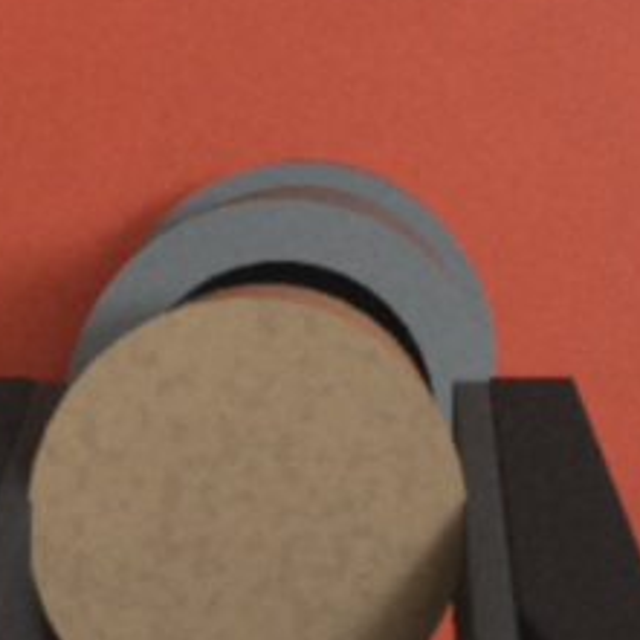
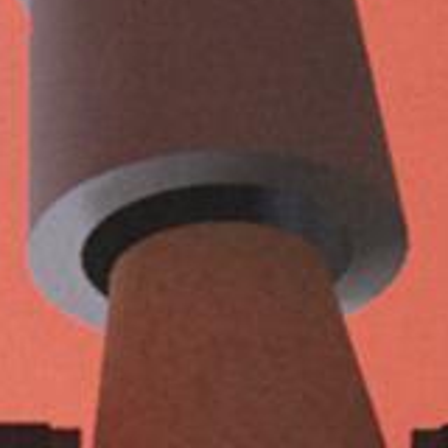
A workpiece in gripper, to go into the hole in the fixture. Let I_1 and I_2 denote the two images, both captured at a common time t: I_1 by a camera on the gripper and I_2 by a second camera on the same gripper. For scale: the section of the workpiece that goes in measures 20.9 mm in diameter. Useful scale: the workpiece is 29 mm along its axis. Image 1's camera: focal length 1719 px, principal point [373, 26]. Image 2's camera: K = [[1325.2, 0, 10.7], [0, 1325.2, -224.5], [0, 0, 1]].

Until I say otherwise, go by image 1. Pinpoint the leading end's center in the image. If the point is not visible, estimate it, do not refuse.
[278, 420]

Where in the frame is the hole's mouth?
[280, 416]

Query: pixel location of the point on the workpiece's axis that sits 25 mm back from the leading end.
[252, 500]

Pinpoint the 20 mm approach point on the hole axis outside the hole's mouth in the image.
[261, 475]

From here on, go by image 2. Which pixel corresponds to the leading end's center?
[218, 279]

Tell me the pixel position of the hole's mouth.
[216, 257]

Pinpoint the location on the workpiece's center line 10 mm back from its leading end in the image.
[232, 410]

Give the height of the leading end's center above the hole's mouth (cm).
0.17 cm

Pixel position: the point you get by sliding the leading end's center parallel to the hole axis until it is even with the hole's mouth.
[216, 258]

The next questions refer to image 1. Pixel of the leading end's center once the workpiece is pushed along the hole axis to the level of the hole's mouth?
[280, 416]
